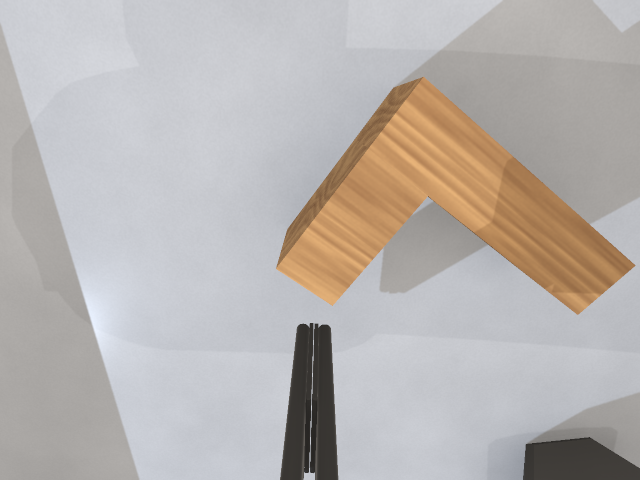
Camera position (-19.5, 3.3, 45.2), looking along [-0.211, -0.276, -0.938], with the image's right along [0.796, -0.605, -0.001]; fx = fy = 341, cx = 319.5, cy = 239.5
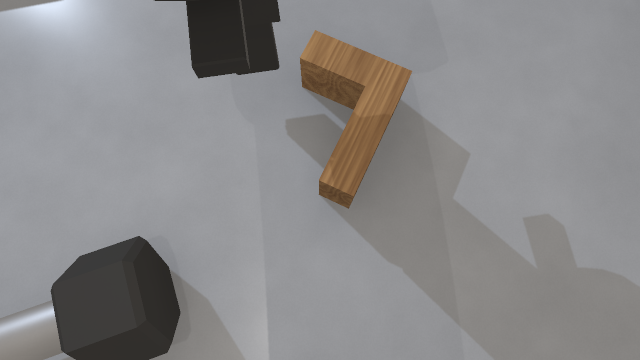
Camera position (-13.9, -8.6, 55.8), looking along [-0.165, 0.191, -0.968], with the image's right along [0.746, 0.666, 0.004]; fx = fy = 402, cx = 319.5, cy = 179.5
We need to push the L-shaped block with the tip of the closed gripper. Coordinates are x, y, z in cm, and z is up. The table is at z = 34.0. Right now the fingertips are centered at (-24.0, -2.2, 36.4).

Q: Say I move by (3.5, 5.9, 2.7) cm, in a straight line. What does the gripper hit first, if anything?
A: The L-shaped block
